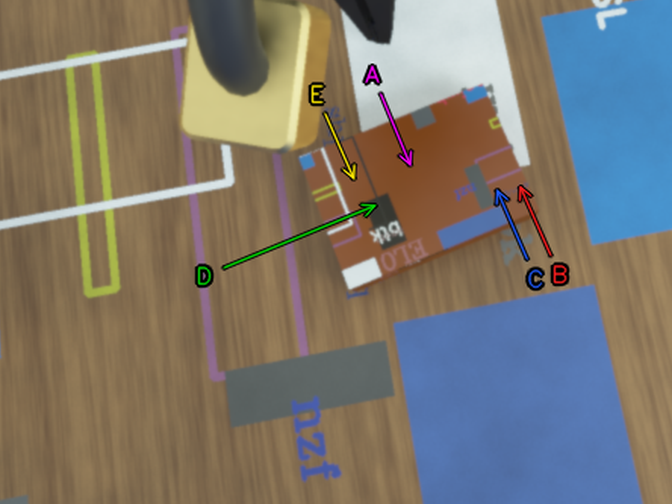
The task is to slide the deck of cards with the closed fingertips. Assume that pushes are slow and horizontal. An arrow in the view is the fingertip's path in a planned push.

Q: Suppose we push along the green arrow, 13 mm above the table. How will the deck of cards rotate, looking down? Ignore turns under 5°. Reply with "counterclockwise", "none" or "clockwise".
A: none
